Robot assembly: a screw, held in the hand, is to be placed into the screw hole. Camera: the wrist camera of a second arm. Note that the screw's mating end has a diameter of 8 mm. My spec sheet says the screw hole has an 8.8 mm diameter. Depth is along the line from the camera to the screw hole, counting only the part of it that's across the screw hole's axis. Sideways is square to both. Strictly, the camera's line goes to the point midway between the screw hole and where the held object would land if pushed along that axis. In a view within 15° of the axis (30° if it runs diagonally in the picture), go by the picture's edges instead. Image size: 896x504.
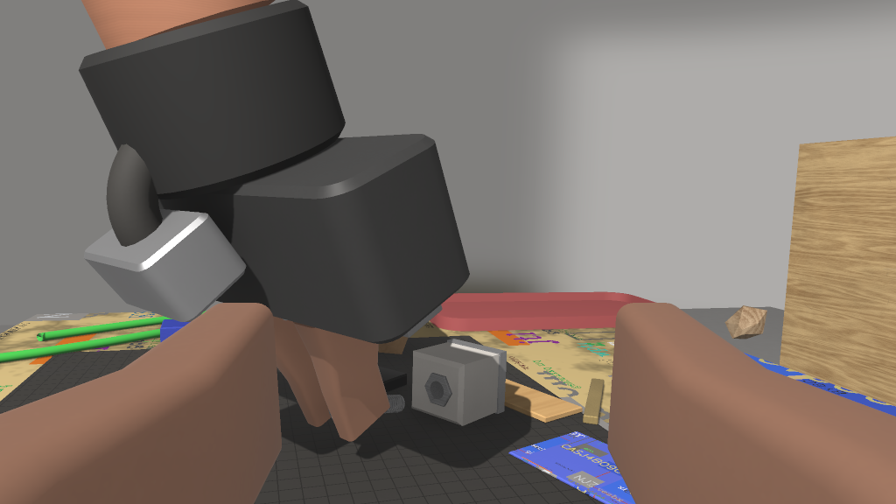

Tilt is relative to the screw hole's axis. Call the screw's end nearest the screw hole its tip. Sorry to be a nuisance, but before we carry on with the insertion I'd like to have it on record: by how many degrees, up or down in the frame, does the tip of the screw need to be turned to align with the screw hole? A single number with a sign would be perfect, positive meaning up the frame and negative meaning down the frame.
+10.8°

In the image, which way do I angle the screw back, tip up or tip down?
Tip up

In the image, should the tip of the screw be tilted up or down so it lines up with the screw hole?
up
